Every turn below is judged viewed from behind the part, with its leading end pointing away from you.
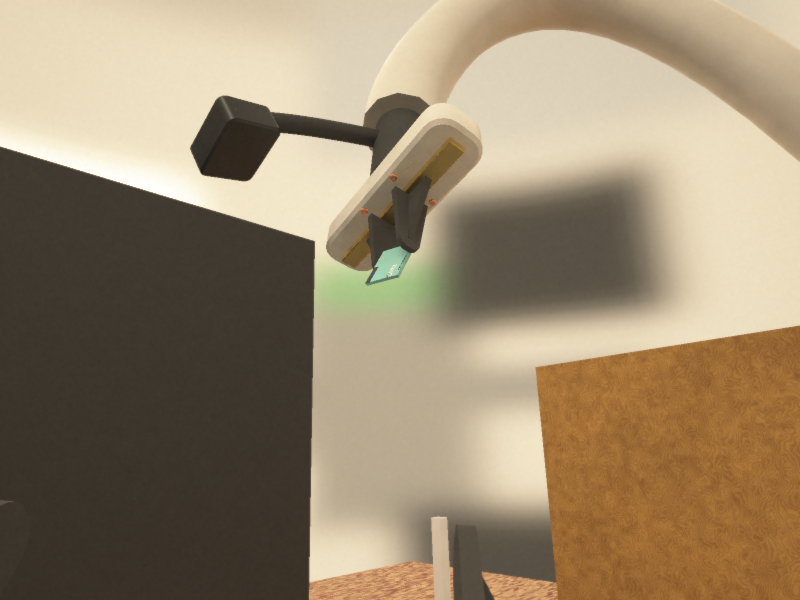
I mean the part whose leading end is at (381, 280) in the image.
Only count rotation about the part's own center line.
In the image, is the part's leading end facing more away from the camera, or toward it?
Toward

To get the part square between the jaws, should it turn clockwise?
Yes
